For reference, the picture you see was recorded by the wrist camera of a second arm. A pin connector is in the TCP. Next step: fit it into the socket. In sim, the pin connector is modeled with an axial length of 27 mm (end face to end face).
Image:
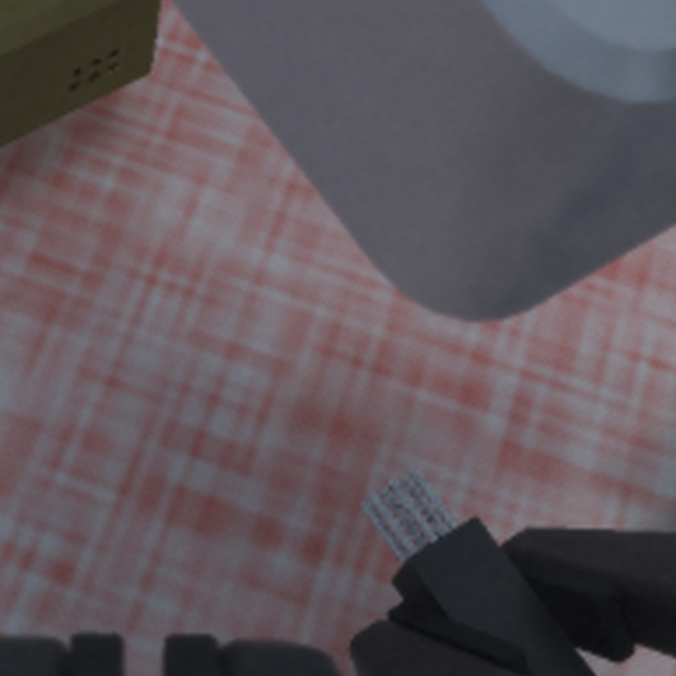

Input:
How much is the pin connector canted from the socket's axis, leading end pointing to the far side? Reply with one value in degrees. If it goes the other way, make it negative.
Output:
0
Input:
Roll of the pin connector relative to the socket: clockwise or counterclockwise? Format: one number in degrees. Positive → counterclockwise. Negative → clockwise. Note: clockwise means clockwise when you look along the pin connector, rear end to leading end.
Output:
-5
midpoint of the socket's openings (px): (93, 71)
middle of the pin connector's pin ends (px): (387, 485)
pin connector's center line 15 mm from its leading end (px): (482, 616)
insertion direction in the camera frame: [-0.53, -0.75, 0.40]
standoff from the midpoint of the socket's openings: 55.9 mm
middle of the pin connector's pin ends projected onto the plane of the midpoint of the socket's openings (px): (87, 73)
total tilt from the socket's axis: 0°
